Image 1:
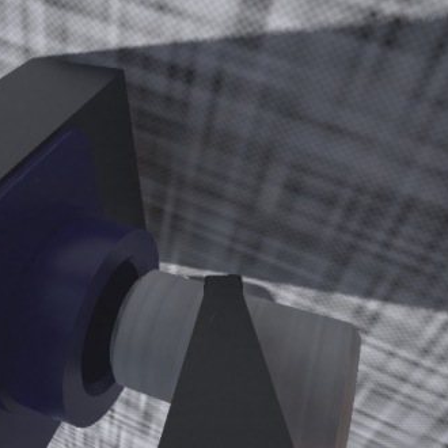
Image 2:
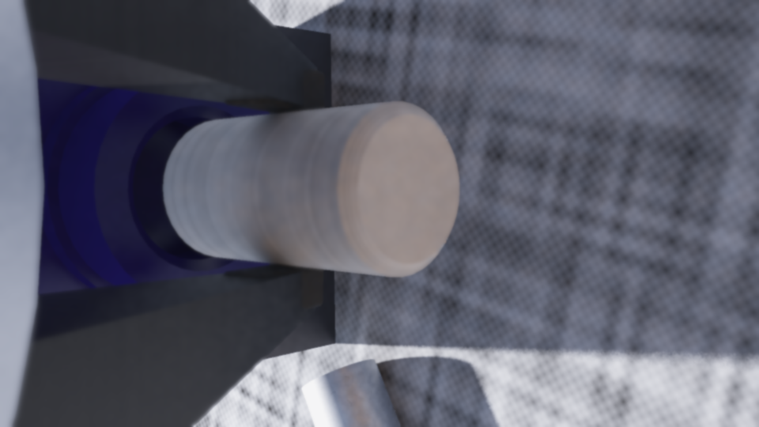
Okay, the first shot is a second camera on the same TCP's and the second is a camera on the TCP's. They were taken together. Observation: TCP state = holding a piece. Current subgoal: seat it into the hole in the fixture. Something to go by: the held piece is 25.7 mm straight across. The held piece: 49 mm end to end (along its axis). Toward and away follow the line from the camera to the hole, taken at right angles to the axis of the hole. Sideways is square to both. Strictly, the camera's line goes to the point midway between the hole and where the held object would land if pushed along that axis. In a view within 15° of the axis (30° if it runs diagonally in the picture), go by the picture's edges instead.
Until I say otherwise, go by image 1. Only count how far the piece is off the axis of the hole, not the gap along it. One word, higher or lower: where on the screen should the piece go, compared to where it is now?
lower
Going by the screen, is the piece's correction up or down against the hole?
The correction is down on the screen.
